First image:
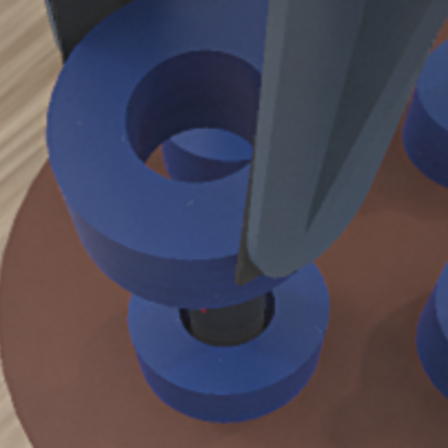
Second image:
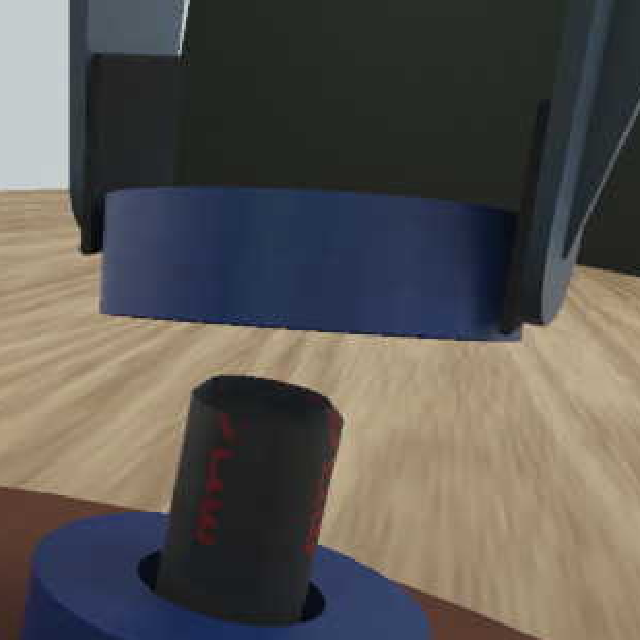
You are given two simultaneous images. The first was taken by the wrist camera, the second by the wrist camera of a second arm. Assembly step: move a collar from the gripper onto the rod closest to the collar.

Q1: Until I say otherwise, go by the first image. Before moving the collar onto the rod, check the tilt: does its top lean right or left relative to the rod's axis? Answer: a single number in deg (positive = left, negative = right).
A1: -1.5
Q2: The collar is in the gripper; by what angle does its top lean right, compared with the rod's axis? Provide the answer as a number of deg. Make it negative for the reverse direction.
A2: 1.5
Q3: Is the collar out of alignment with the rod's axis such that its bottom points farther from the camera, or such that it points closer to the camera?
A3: farther
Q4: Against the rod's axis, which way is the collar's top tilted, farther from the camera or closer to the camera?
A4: closer
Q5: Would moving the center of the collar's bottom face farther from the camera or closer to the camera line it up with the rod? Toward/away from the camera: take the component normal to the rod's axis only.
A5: farther
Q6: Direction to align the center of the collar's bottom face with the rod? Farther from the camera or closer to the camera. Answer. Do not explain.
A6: farther
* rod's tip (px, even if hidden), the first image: [223, 218]
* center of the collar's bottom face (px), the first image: [202, 184]
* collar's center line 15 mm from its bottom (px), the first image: [199, 115]
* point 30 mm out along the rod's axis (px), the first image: [218, 54]
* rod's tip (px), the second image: [270, 391]
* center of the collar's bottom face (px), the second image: [306, 326]
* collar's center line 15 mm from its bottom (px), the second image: [315, 210]
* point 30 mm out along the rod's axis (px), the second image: [317, 158]
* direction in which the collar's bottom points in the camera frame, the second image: [-0.06, 0.99, 0.10]
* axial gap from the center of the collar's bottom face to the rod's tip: 8.7 mm
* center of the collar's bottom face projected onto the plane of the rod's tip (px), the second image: [293, 390]
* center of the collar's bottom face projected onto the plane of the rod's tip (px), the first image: [205, 222]
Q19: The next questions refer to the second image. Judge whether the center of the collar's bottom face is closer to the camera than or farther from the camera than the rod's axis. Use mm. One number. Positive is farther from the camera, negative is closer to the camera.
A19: 3.0
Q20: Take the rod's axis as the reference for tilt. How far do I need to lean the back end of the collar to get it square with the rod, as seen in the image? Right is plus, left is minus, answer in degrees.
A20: 7.3°
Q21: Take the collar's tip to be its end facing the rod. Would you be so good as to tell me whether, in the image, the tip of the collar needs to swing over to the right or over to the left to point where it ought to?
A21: It needs to swing 7.3° over to the left.
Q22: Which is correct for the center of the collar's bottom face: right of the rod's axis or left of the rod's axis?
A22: right
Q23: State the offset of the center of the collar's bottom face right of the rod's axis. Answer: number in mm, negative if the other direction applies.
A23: 2.9
